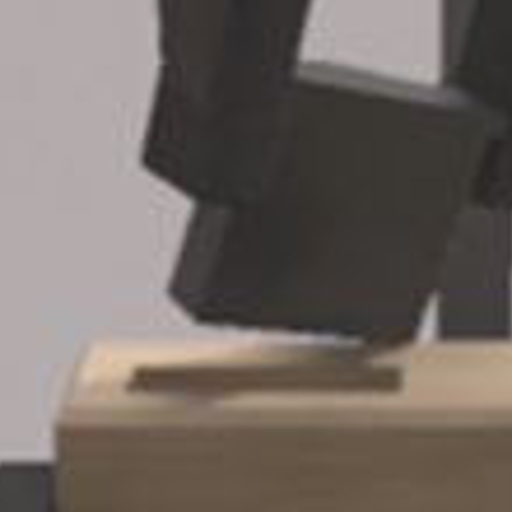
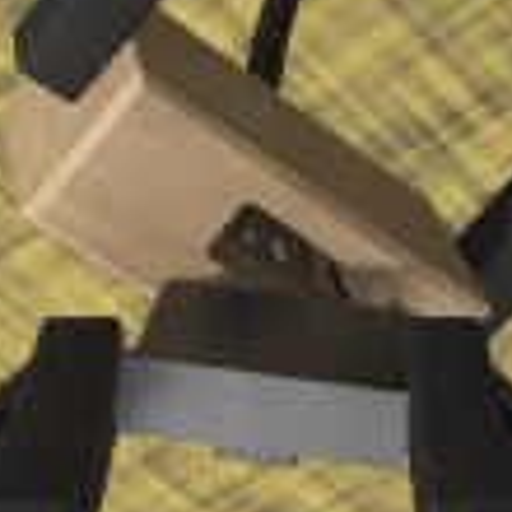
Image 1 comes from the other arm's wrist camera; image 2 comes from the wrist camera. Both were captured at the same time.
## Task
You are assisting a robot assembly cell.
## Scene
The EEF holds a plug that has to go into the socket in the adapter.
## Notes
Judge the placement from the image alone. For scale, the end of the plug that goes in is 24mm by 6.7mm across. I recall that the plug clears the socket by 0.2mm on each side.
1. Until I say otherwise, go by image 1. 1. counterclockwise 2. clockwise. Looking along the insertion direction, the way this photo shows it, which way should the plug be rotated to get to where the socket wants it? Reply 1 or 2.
2

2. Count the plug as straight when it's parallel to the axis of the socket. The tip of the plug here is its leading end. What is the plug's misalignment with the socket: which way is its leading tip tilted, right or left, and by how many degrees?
Left, 18.4 degrees

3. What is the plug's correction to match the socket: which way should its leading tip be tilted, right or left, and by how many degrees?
Right, 18.4 degrees

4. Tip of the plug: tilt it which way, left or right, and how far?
18.4° to the right

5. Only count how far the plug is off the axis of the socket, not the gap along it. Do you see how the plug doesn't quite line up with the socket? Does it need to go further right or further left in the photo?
It needs to go further left.

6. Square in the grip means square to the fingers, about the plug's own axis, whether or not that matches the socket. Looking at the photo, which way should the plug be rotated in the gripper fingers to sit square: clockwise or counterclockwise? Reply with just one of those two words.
counterclockwise

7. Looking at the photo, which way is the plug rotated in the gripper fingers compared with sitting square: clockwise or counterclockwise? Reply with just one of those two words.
clockwise

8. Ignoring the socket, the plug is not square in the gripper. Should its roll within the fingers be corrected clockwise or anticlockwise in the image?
Anticlockwise

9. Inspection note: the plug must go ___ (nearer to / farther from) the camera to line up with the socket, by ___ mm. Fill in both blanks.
Nearer to, 4.1 mm
